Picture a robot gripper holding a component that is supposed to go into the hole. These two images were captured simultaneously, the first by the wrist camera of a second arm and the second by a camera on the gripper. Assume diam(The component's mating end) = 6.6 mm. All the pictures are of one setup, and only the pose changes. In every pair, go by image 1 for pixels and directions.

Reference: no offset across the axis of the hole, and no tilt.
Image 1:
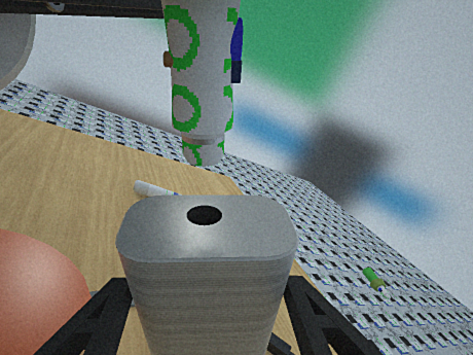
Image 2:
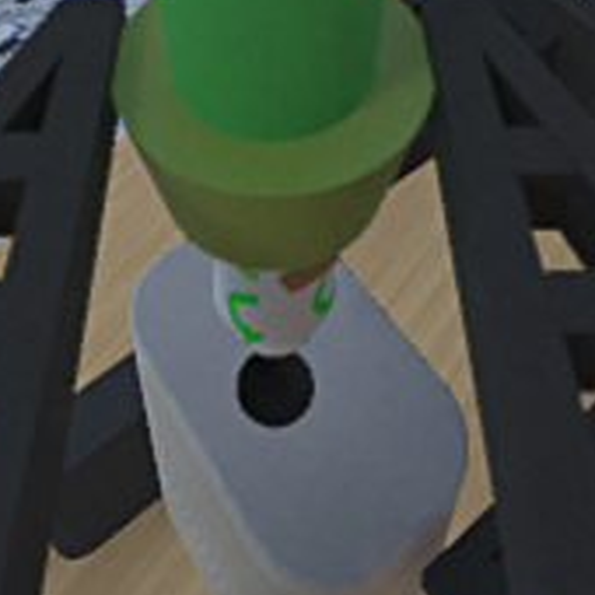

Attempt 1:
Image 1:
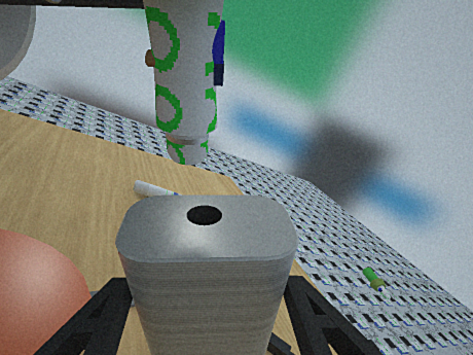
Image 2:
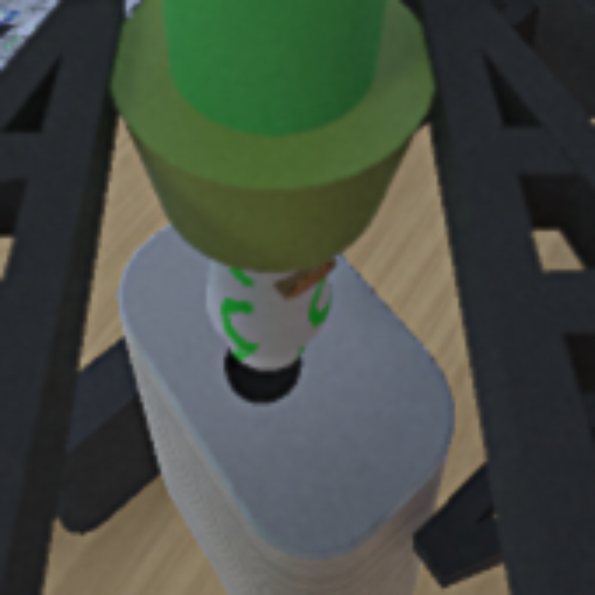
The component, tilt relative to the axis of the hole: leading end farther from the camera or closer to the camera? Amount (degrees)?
4° farther
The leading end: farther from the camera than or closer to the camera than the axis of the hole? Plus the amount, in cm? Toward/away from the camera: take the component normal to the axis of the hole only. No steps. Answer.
0.11 cm farther
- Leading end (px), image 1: (187, 156)
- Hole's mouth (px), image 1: (204, 214)
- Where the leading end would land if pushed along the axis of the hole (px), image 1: (191, 211)
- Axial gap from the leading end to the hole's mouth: 1.07 cm

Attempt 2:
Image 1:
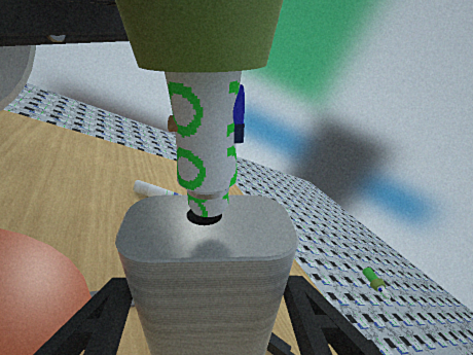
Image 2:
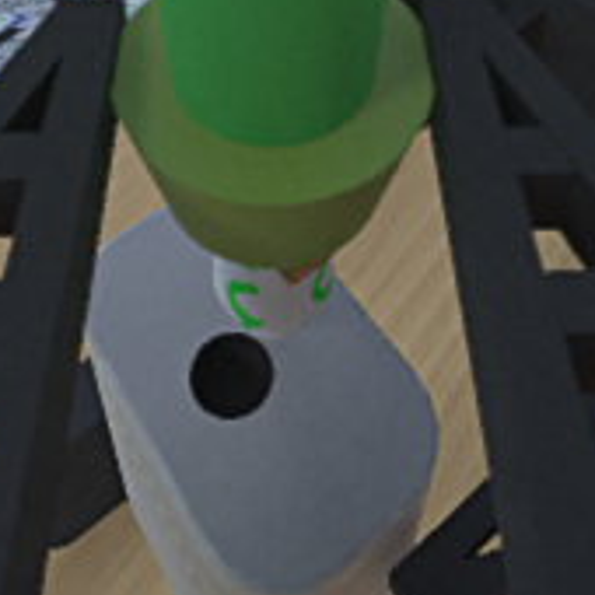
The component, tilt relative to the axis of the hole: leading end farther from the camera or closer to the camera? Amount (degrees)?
1° closer
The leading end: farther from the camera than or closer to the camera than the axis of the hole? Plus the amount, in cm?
0.46 cm closer
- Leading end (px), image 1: (208, 207)
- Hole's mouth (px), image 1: (204, 214)
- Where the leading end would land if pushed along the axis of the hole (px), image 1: (208, 229)
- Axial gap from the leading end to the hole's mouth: 0.46 cm

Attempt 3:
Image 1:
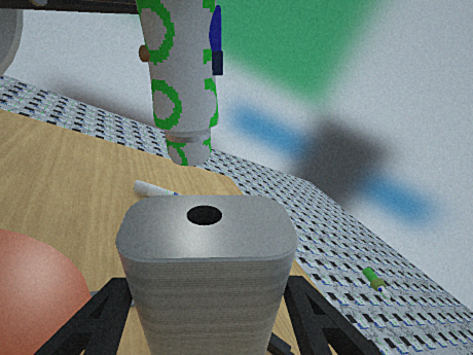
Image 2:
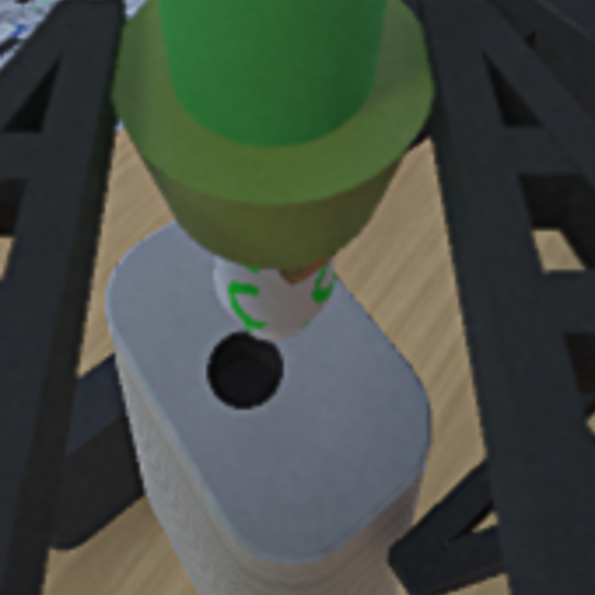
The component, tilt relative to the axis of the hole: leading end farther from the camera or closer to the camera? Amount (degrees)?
2° closer
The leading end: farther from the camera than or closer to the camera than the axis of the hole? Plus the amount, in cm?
0.18 cm closer
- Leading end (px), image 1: (190, 158)
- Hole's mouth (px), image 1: (204, 214)
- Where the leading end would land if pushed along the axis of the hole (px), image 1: (193, 220)
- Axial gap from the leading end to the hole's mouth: 1.16 cm

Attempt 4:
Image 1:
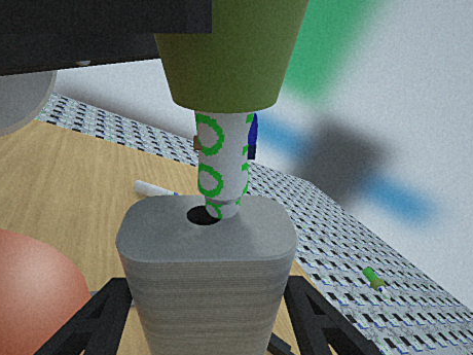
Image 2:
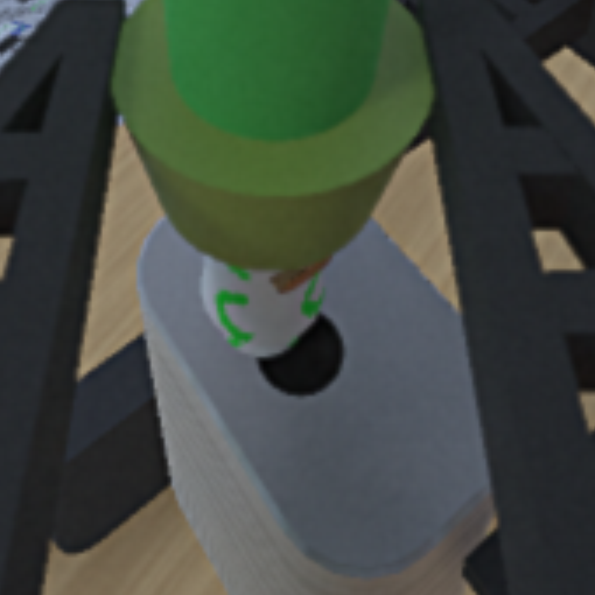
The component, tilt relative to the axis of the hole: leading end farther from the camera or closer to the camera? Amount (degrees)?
2° farther
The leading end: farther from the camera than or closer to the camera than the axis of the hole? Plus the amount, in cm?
0.13 cm farther
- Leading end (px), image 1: (222, 210)
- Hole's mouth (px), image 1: (204, 214)
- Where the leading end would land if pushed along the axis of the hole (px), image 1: (222, 211)
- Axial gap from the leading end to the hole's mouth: 0.03 cm

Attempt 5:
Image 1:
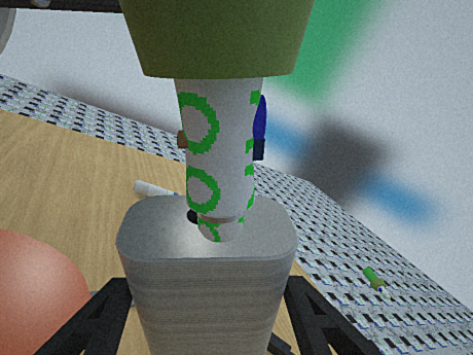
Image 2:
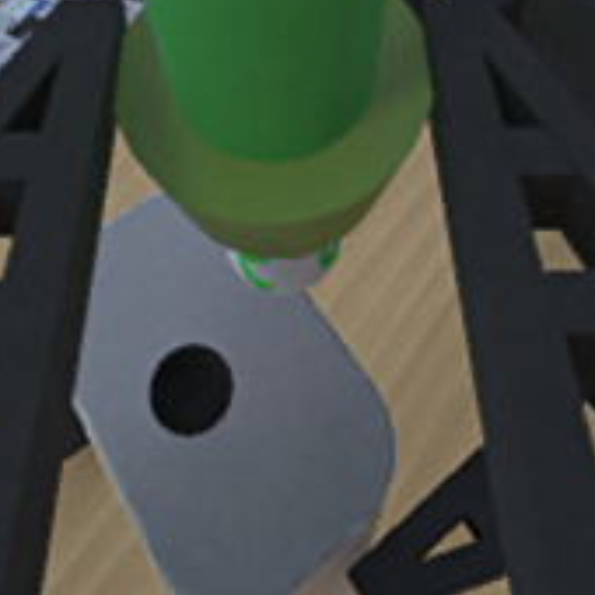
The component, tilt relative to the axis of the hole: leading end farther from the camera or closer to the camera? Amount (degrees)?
4° closer
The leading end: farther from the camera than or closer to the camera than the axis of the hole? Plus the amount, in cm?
1.09 cm closer
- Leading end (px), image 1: (220, 231)
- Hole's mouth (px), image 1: (204, 214)
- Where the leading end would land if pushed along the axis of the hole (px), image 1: (220, 254)
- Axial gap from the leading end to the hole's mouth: 0.46 cm
